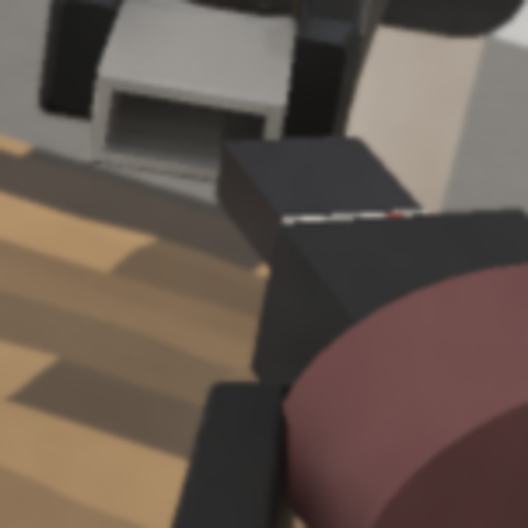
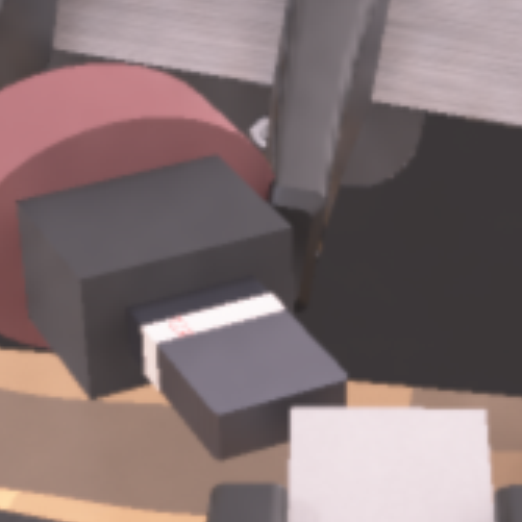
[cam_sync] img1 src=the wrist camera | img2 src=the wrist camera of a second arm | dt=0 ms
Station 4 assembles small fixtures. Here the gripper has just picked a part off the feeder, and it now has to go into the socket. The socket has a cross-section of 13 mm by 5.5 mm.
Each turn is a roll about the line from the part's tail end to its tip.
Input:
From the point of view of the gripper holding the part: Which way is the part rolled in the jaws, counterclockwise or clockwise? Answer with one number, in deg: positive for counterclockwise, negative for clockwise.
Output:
-12
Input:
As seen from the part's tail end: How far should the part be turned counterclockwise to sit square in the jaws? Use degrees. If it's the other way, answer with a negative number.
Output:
12
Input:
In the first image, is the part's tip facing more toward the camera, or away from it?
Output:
away
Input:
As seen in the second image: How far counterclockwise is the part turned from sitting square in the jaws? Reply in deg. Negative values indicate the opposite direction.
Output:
12
